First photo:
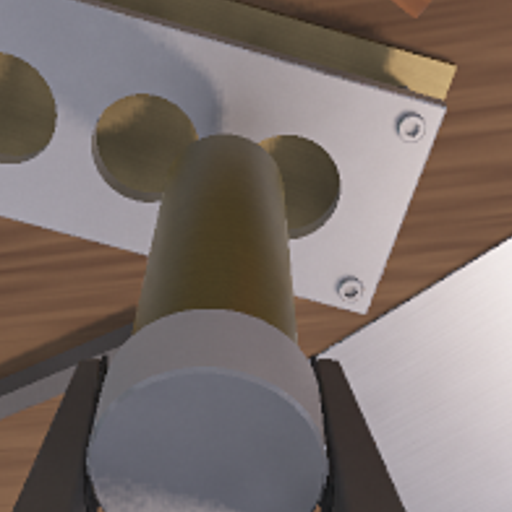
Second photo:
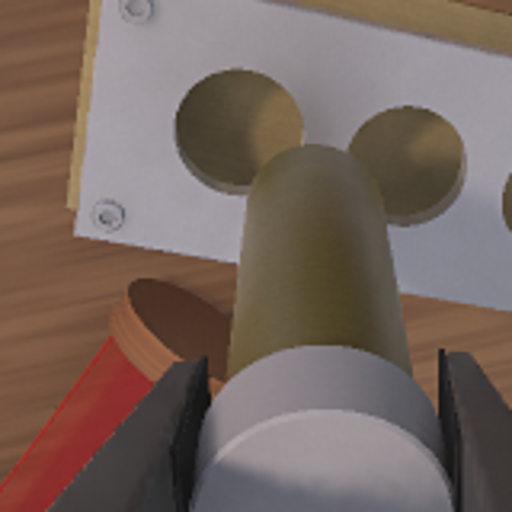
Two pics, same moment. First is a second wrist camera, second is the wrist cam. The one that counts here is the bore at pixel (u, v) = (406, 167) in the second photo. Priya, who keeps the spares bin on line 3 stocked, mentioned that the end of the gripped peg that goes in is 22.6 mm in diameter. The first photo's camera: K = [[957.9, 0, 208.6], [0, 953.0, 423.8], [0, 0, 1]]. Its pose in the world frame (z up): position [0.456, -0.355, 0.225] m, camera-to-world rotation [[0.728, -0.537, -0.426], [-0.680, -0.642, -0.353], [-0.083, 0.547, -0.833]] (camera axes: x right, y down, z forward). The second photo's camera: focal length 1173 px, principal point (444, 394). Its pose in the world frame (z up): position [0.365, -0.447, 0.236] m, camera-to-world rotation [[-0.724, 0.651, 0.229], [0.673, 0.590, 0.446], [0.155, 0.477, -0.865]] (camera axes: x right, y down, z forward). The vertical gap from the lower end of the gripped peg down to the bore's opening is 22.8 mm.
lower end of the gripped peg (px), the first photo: (223, 193)
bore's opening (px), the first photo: (145, 149)
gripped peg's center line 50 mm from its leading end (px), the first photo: (216, 310)
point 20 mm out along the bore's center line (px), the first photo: (131, 181)
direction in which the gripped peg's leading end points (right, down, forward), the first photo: [0.03, -0.55, 0.84]
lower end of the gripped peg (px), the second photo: (315, 210)
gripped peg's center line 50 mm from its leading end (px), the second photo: (319, 345)
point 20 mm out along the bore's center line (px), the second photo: (421, 204)
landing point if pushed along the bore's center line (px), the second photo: (307, 168)
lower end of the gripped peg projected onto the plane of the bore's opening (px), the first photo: (231, 156)
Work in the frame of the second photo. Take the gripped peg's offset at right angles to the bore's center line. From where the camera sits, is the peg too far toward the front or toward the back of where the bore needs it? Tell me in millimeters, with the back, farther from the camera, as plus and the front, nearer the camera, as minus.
-5.1 mm
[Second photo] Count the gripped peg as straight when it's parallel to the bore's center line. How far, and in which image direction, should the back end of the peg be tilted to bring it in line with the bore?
3° to the right
